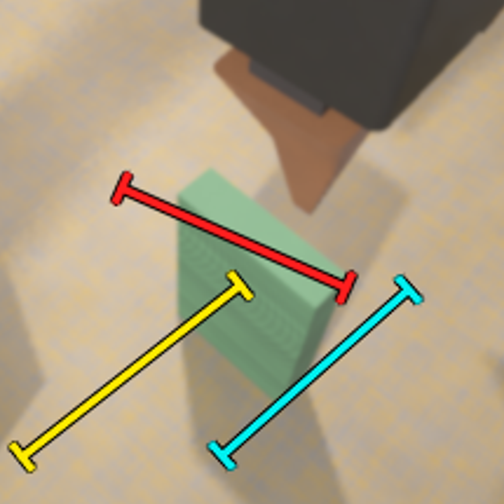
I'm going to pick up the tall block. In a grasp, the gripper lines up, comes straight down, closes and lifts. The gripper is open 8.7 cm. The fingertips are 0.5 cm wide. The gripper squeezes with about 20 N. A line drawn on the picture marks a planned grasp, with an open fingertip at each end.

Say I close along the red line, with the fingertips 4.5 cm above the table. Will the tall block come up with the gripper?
No.
